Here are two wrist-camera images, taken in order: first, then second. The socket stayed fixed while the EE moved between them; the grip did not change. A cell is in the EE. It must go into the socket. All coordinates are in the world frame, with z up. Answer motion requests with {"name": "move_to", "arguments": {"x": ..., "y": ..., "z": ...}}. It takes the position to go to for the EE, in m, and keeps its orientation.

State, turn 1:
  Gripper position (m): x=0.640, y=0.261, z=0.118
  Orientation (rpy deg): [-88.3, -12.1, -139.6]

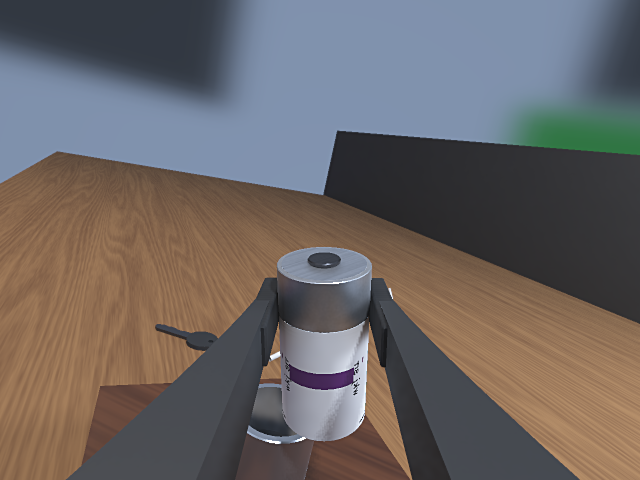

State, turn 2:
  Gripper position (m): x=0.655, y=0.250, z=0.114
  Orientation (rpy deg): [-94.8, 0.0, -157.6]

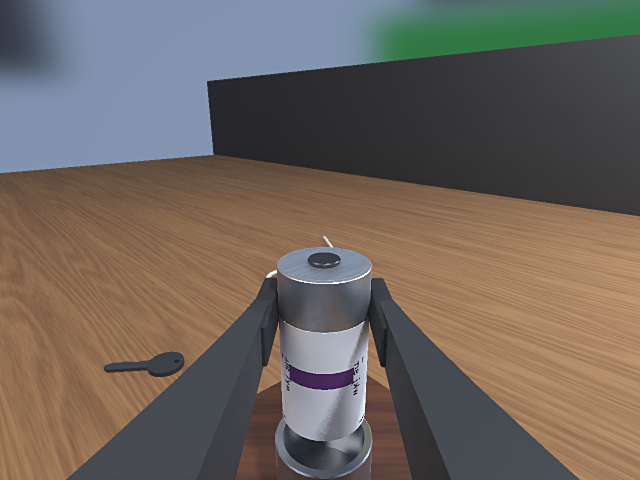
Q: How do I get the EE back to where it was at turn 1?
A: {"name": "move_to", "arguments": {"x": 0.640, "y": 0.261, "z": 0.118}}
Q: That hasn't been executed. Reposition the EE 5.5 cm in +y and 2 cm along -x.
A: {"name": "move_to", "arguments": {"x": 0.635, "y": 0.305, "z": 0.114}}
